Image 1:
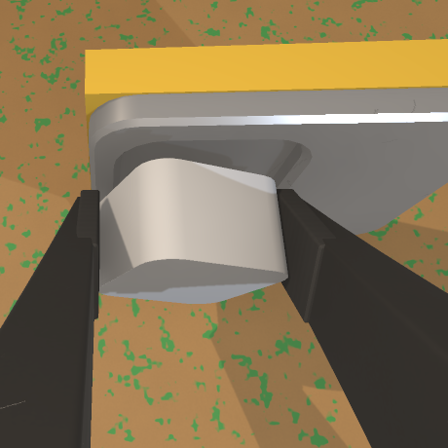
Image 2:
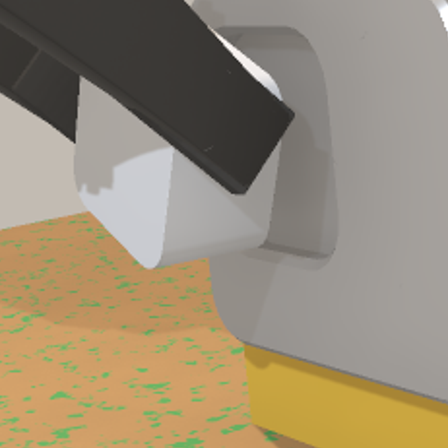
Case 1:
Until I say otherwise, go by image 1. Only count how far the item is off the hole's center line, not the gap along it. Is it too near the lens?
Yes
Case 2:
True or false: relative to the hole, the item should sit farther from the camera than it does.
True
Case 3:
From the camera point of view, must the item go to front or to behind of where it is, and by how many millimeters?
To behind, 4.0 mm
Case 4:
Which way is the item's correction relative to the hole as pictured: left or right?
Right
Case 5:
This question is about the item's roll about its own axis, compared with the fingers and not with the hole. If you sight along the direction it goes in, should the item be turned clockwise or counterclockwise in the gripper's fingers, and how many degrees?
Counterclockwise, 23 degrees
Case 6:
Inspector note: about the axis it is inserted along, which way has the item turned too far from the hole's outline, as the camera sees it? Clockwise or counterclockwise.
clockwise
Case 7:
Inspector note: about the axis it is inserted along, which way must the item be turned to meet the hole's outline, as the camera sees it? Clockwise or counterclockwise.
counterclockwise
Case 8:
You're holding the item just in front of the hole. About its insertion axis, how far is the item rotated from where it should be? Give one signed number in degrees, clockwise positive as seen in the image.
+23°
